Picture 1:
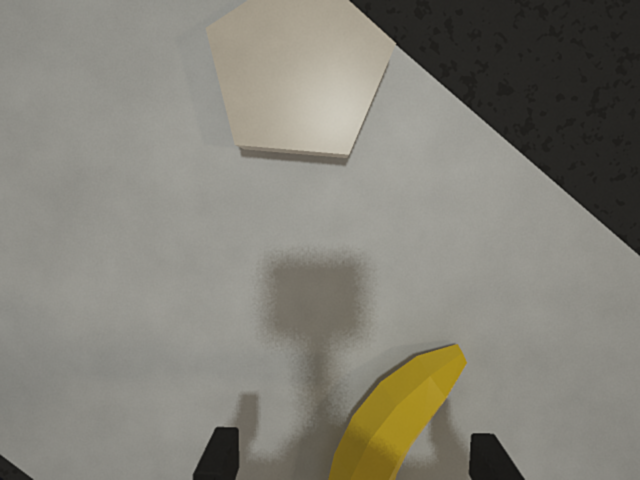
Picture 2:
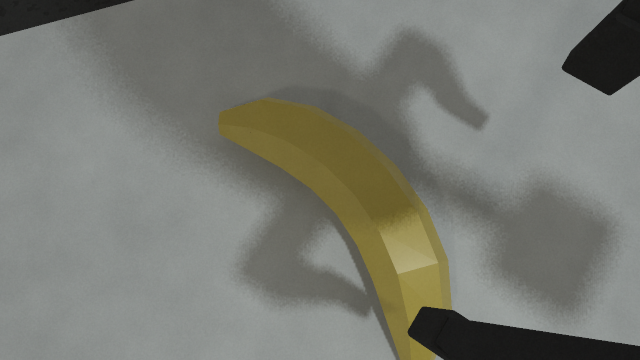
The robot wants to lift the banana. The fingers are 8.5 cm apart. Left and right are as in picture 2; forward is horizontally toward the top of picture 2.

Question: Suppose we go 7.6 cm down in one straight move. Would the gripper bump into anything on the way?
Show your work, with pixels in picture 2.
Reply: Path of the gripper's tip: [521, 194] to [448, 230]
Height above the table: 6.9 cm to -0.7 cm
After 4.6 cm, a finger hits the banana at [406, 310].
Answer: Yes
